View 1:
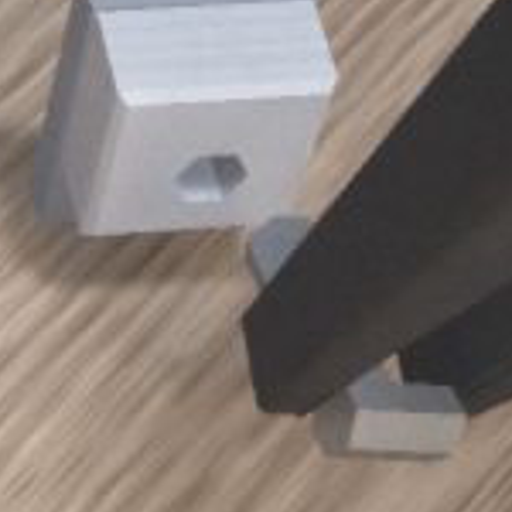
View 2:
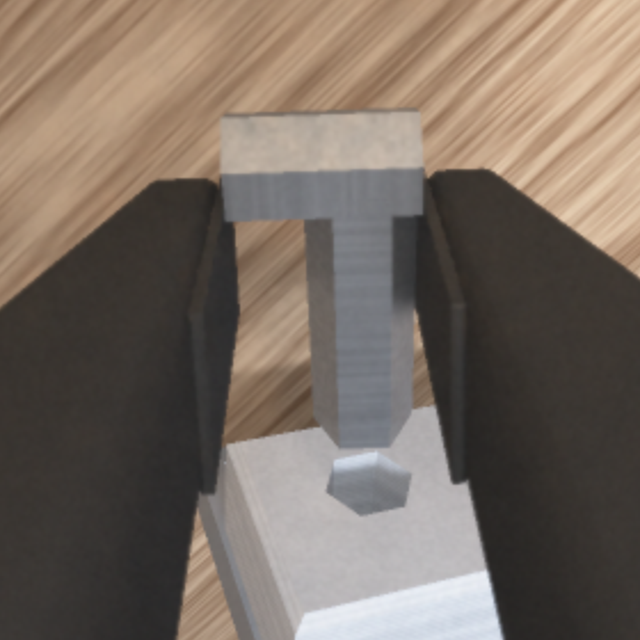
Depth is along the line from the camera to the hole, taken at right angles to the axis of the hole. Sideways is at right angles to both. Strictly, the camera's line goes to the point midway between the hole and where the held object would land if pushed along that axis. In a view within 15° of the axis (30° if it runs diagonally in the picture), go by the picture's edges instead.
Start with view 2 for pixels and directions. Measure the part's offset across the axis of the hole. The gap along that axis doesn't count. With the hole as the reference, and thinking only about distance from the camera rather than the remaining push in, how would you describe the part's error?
Closer to the camera than the target

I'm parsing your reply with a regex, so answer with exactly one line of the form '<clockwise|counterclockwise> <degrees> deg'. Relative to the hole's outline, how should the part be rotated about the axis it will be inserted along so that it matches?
counterclockwise 16.6 deg

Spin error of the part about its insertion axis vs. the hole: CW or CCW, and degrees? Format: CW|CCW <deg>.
CW 16.6

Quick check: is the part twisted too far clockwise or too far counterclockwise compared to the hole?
clockwise

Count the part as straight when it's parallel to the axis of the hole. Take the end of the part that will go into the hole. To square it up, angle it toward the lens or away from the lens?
Toward the lens

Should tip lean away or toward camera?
toward

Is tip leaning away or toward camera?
away

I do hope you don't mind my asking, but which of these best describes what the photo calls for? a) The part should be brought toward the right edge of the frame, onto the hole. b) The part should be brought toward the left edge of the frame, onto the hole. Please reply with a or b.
a

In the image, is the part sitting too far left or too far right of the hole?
Left

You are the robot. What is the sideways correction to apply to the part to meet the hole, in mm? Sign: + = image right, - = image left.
+1.3 mm

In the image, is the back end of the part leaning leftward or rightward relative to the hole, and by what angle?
Leftward, 3.9°
